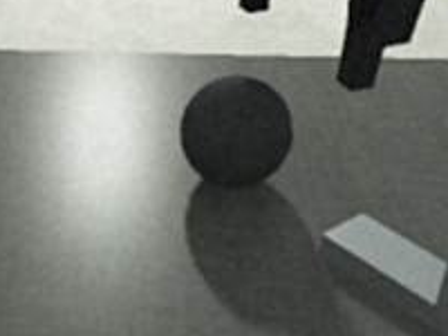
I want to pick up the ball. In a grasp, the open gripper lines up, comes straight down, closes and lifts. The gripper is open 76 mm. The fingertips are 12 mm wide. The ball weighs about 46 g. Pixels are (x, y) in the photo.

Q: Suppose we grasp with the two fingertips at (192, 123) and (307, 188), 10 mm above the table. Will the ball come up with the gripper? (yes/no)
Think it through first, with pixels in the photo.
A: Way in: clear.
The fingers overlap it by 43 mm from their tips.
Width at the pads: 51 mm
Once gripped, the pads press on it about 10° from head-on.
Weight: about 46 g
Center of mass: (235, 132), 11 mm horizontally from the middle of where it's gripped
The pads can hold that.
Answer: yes
